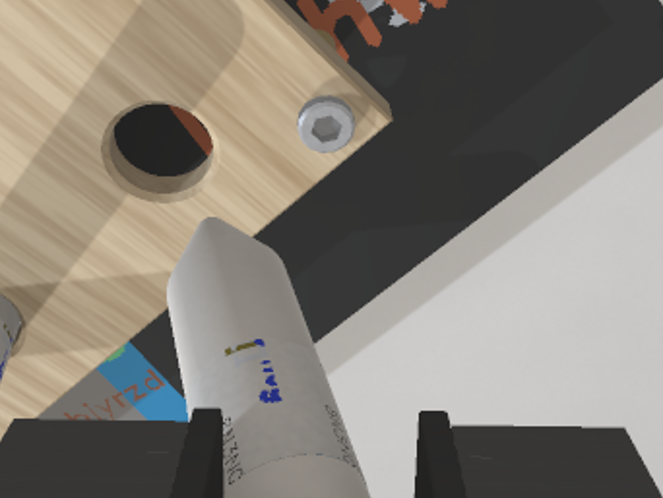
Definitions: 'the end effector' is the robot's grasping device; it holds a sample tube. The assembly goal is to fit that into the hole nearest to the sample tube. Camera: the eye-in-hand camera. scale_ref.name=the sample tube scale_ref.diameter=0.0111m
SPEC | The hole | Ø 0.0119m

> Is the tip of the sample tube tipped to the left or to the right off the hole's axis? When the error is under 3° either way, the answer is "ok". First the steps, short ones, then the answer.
Tip at (211, 228)
30 mm back along its center line: (272, 449)
If it were straight, that would be at (192, 456)
The difference has a component of 79.3 px to the right
At about 13.64 px/mm, that's 79.3 / 13.64 = 5.8 mm
Its tail end leans asin(5.8 / 30) = 11° that way, so its tip points to the left
Answer: left
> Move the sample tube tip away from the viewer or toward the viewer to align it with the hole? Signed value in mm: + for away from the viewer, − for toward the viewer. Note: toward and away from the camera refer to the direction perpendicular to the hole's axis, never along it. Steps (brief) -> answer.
Tip at (211, 228), hole at (161, 153)
Gap along the axis ≈ 17.4 mm
Pushed straight in, it lands at (218, 144)
Its miss has a component of 16.6 px toward the viewer
Scale that way ≈ 7.59 px/mm
Offset = 16.6 / 7.59 = 2.2 mm
Answer: 2.2
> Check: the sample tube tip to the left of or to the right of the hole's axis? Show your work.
Tip at (211, 228), hole at (161, 153)
Gap along the axis ≈ 17.4 mm
Pushed straight in, it lands at (218, 144)
Its miss has a component of 55.5 px to the right
Scale that way ≈ 8.81 px/mm
Offset = 55.5 / 8.81 = 6.3 mm
Answer: right
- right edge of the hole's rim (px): (212, 160)
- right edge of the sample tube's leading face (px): (224, 228)
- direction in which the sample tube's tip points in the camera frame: [-0.26, -0.52, 0.81]
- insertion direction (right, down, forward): [-0.07, -0.53, 0.85]
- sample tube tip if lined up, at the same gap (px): (145, 238)
